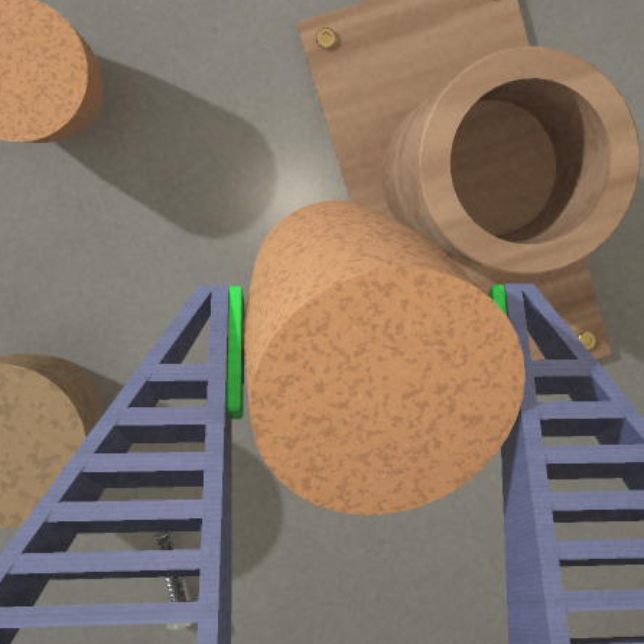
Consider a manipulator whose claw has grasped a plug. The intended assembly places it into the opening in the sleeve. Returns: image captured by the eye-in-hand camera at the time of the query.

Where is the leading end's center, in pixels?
(332, 276)
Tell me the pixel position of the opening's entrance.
(531, 162)
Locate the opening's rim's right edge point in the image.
(611, 162)
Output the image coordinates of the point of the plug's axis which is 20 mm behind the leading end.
(364, 343)
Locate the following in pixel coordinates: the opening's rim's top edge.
(533, 78)
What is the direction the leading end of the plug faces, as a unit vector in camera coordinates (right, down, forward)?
[-0.21, -0.43, 0.88]
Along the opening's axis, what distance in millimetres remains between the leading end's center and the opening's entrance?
Unclear from nearly end-on: roughly 19 to 36 mm. A side view would settle it.
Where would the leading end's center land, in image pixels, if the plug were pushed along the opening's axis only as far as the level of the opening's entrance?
(325, 260)
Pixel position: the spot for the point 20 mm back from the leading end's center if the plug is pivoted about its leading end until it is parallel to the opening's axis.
(339, 291)
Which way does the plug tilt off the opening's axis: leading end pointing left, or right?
left
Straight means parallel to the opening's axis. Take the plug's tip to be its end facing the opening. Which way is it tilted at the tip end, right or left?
left
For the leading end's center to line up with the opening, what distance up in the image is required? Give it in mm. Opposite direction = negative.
16
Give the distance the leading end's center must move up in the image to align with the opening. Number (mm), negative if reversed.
16
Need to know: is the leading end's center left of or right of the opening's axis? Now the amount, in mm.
34 mm left
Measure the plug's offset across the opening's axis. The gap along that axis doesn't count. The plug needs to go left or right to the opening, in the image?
Right
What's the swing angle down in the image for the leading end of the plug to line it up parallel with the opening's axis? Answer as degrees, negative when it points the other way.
18
